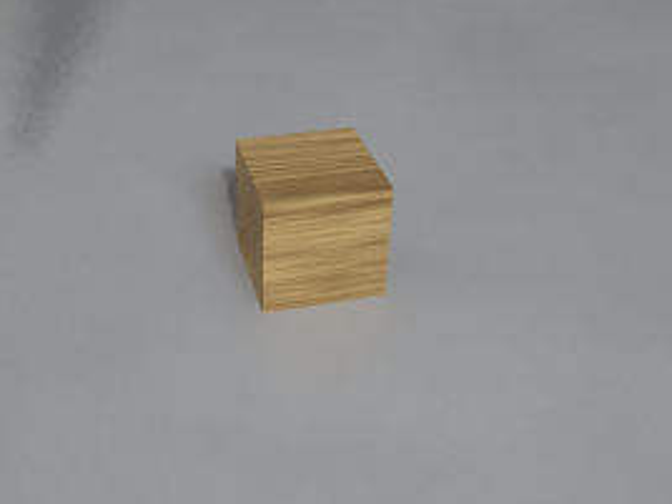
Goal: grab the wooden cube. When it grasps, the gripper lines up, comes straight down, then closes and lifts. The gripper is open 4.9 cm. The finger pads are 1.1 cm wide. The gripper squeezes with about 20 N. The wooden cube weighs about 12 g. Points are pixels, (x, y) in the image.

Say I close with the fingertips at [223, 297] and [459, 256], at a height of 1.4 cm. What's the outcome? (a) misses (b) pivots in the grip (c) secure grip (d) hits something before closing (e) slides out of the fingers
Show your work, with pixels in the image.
Way in: clear.
Between the pads: nothing. They close 0.4 cm to the side of it.
Answer: a
